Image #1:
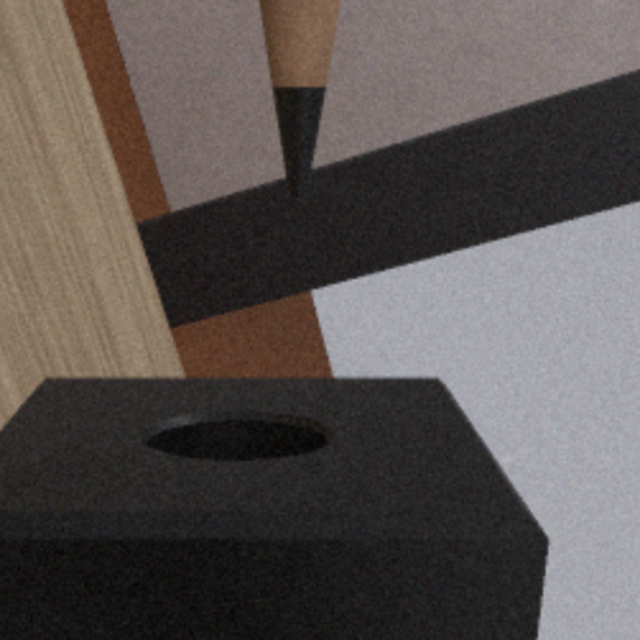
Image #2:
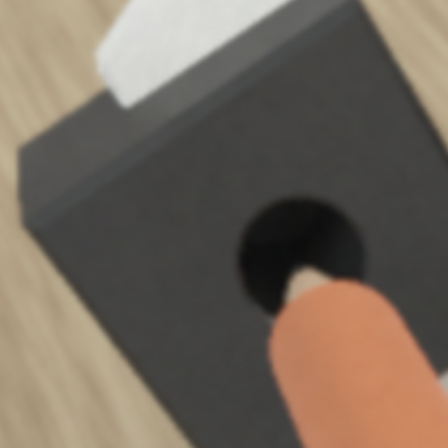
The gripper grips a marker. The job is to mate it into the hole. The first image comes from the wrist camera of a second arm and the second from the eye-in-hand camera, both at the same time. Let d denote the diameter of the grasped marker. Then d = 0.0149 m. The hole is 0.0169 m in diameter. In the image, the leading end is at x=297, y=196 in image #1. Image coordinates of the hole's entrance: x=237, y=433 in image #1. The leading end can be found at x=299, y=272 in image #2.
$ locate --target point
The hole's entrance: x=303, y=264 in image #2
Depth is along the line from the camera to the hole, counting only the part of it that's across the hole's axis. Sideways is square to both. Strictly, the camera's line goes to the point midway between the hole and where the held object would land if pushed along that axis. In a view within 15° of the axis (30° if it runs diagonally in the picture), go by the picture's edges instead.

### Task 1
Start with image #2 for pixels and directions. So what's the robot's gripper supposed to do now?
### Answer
Shift the marker 1 mm to the right and 5 mm further from the camera. Then guide it straight in.
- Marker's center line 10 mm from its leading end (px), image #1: x=299, y=60
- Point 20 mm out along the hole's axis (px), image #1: x=234, y=198
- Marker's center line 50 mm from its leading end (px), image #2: x=365, y=401
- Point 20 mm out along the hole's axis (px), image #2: x=324, y=307
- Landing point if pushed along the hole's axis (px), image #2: x=279, y=231
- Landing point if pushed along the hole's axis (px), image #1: x=295, y=433
